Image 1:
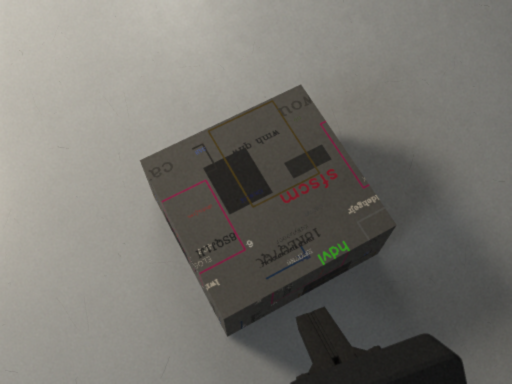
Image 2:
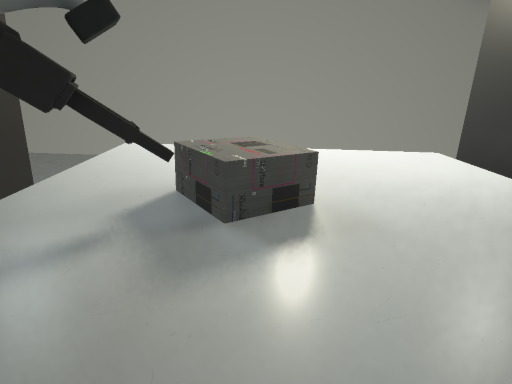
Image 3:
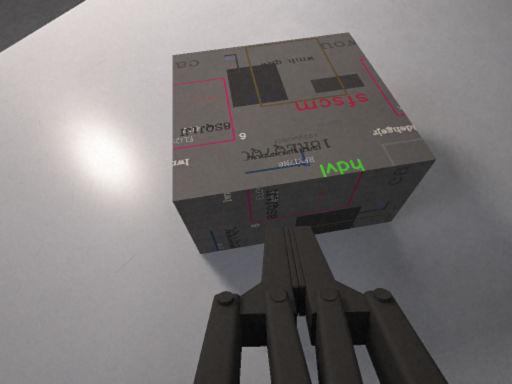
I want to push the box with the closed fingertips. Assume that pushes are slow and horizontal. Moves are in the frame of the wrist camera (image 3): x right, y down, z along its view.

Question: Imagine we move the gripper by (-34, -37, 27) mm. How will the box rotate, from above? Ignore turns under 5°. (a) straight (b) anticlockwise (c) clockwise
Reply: c

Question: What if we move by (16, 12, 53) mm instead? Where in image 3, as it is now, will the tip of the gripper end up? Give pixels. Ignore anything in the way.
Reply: (303, 244)
